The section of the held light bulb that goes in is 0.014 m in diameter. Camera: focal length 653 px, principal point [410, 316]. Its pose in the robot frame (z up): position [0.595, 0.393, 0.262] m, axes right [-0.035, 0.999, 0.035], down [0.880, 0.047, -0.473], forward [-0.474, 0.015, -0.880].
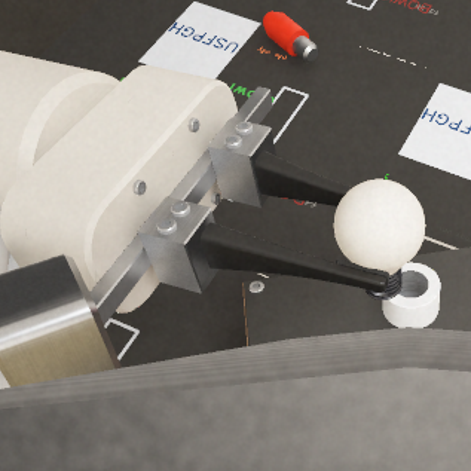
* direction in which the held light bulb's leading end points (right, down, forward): [0.00, 0.58, 0.81]
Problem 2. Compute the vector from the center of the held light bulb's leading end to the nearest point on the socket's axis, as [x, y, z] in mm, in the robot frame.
[-18.1, 9.7, -2.3]
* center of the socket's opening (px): [411, 284]
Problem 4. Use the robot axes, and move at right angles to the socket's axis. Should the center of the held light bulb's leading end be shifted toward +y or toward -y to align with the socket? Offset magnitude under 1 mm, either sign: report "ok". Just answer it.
+y
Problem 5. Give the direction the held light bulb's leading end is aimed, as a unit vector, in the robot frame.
[0.12, 0.04, -0.99]
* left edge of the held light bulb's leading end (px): [364, 286]
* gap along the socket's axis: 21 mm
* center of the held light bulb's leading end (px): [383, 286]
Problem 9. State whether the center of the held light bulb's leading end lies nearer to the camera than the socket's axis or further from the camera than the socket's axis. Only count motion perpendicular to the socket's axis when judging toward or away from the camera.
nearer
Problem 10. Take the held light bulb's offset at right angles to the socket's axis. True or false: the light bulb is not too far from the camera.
True
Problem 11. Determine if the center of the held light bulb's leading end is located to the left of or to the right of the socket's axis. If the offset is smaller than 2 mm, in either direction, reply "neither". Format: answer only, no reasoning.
left
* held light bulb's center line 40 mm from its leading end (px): [378, 206]
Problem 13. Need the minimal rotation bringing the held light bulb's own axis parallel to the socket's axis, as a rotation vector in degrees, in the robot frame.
[0, -1, 0]
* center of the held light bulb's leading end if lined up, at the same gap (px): [411, 249]
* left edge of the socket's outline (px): [393, 284]
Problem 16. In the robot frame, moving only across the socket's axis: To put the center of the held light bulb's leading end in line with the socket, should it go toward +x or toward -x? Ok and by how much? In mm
-x, 18 mm
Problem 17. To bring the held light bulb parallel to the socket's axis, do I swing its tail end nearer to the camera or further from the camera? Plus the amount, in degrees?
further, 1°
